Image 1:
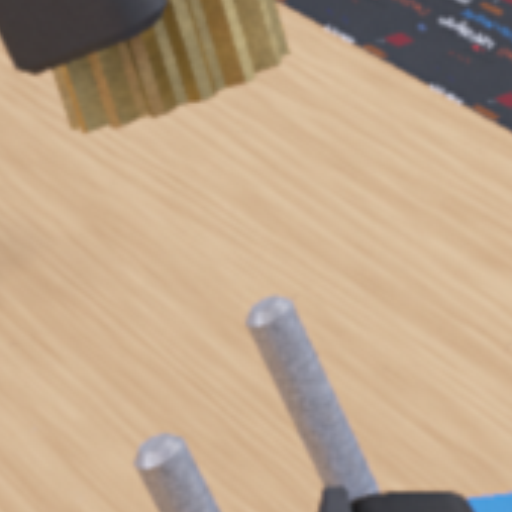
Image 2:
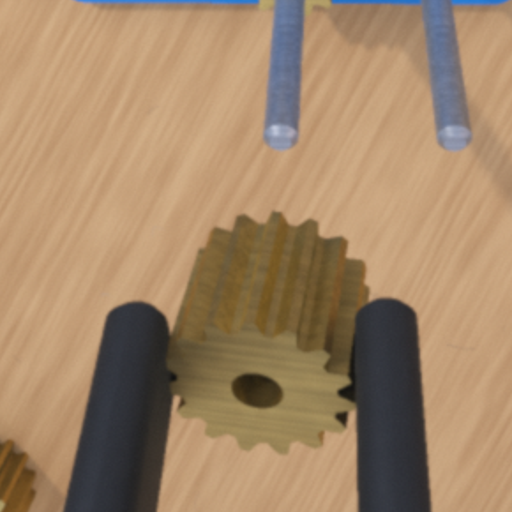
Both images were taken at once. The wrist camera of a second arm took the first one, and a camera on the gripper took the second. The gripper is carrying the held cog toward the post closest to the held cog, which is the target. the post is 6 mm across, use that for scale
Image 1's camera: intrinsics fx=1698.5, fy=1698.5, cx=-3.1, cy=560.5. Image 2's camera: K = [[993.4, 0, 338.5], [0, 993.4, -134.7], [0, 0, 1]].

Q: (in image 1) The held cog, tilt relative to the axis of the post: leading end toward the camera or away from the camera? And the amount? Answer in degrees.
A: toward, 4 degrees
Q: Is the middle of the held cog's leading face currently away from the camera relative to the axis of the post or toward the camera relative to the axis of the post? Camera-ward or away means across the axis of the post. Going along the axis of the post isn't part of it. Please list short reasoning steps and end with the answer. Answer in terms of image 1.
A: Image 1: leading end at (179, 90), post at (264, 304)
Image 2: leading end at (282, 276), post at (280, 142)
Let g be the gap along the axis, d the offset away from image 1's camera, and s the offset to the right in image 1
s ≈ 1.5 mm
In image 1 it looks 25.0 mm out along the axis: 0.94 g + 0.34 d = 25.0
In image 2 it looks 1.5 mm across the axis (right is positive): -0.78 d - 0.63 s = 1.5
Solving: g = 27.7 mm, d = -3.1 mm
Answer: toward
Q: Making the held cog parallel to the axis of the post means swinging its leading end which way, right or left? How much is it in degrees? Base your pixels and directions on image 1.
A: right, 8 degrees
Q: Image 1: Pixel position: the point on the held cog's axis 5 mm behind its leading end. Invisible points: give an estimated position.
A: (165, 45)
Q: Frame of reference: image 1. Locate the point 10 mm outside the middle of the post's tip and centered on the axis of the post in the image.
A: (229, 230)
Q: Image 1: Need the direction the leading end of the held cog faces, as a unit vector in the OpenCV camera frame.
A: [0.34, 0.87, 0.36]
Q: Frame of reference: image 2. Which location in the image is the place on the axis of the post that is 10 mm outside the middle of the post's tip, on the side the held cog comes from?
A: (277, 190)
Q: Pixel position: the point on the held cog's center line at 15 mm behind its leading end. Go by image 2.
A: (261, 372)
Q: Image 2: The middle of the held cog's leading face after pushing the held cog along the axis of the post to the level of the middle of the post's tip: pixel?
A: (290, 129)
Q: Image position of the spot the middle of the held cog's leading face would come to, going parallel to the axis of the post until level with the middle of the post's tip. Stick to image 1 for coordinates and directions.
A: (280, 306)
